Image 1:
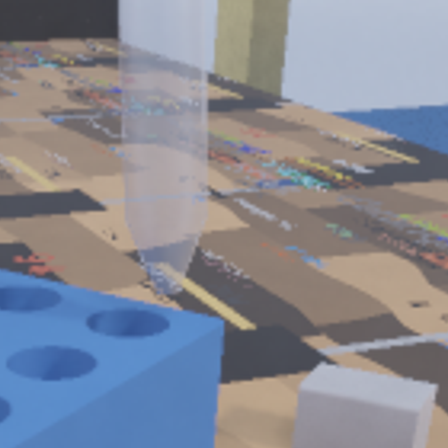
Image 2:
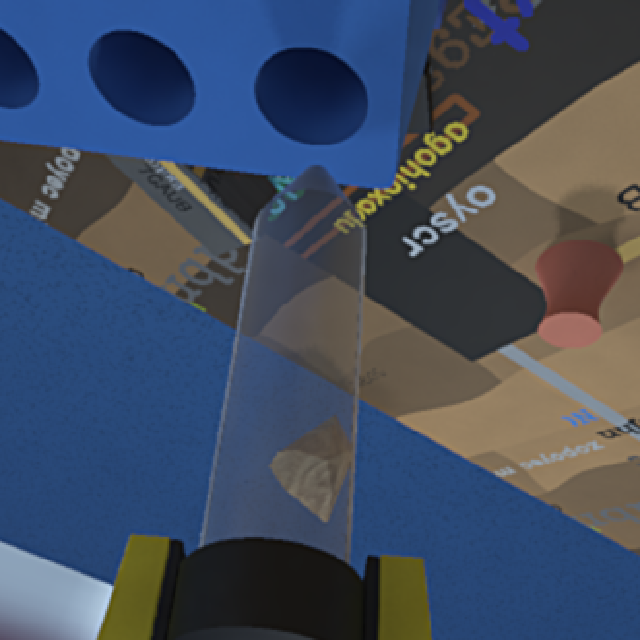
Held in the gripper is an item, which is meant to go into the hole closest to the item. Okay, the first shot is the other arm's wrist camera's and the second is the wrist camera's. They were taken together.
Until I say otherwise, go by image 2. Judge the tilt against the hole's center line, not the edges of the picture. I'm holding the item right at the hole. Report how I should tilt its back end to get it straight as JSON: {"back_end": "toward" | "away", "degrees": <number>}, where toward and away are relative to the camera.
{"back_end": "away", "degrees": 13}
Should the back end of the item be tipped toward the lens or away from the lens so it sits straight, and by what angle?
Away from the lens, 13°
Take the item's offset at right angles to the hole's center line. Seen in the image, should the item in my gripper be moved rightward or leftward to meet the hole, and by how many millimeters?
Leftward, 5.8 mm
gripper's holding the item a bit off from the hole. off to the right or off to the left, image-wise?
to the right
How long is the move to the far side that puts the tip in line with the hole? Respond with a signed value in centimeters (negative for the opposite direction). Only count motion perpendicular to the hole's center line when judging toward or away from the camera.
-0.93
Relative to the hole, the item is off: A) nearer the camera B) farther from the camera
B
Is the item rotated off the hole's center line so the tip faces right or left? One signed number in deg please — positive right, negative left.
-6
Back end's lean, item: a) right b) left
a
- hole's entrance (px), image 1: (127,322)
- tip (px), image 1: (167,293)
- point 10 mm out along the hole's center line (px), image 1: (128,287)
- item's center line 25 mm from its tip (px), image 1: (165,196)
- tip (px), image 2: (316,176)
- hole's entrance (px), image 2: (310,99)
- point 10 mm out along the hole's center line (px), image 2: (298,135)
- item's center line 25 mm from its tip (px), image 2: (307,256)
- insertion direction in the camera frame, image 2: [0.27, -0.89, 0.38]
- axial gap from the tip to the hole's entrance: 0.95 cm
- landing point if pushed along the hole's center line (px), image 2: (326,142)
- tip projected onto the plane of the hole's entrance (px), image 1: (165,327)
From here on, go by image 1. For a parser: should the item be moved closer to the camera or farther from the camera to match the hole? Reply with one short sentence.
It should be moved farther from the camera.
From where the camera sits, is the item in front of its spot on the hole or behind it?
in front
